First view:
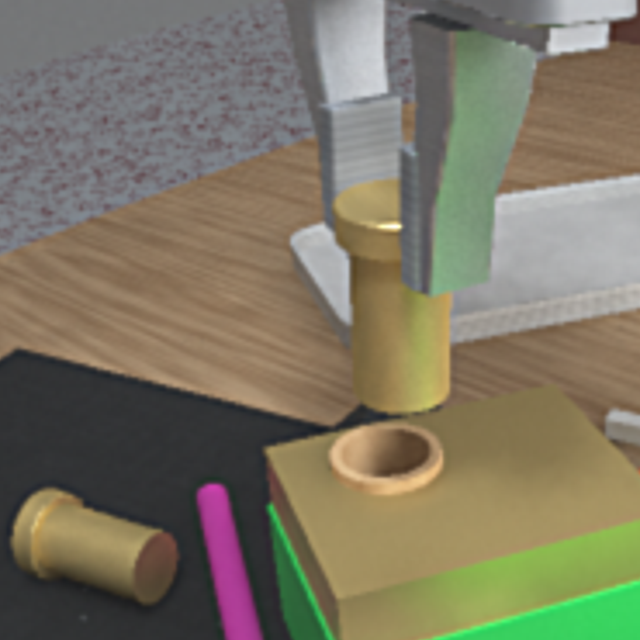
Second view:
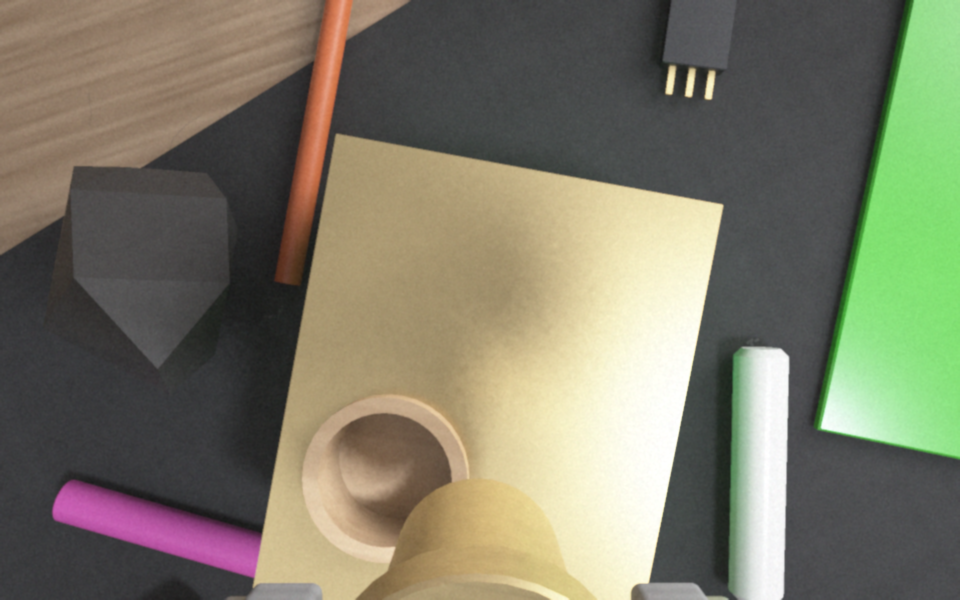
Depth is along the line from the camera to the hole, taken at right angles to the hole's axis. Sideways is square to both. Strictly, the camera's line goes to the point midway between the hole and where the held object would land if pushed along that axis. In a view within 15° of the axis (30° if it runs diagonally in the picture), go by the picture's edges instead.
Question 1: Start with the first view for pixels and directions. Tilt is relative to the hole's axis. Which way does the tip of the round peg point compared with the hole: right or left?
Left
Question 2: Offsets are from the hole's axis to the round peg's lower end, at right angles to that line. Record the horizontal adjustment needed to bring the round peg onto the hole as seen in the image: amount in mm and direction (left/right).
5 mm left
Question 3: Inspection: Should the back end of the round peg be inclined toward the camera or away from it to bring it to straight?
The back end should be inclined 2° away from the camera.
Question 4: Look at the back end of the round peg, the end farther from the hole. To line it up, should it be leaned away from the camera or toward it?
Away
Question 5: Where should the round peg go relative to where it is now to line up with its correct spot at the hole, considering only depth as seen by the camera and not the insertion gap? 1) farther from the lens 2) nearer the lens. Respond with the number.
1
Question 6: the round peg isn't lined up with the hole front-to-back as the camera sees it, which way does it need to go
back, away from the camera
